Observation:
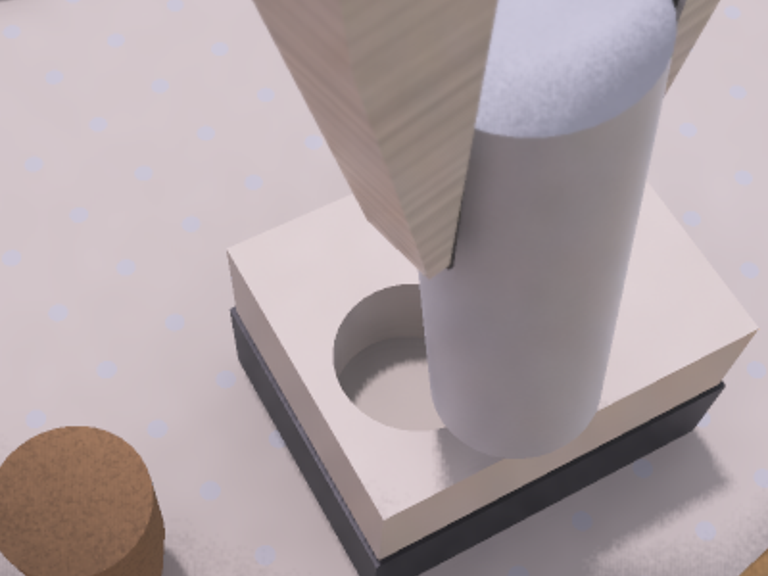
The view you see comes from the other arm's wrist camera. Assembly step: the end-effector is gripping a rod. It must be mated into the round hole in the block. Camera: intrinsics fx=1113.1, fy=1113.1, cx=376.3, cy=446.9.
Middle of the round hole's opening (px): [415, 355]
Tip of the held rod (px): [515, 380]
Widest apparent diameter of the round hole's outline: 165 px
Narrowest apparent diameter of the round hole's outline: 146 px
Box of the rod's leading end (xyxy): [430, 306, 602, 458]
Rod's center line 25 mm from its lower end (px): [519, 306]
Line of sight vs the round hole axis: 28°
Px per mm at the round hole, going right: 5.4
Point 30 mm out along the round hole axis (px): [428, 269]
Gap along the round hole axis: 10.0 mm
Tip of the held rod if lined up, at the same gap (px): [419, 329]

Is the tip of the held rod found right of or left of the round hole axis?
Right

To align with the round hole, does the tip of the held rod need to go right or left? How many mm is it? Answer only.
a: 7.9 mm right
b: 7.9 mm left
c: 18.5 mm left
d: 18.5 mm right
c

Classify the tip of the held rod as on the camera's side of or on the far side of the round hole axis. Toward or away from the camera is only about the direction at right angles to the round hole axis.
Camera's side

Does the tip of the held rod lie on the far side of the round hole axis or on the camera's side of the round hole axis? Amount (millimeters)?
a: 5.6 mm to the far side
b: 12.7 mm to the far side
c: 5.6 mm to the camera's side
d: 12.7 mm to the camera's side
c

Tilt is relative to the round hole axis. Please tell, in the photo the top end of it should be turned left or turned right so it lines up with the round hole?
right
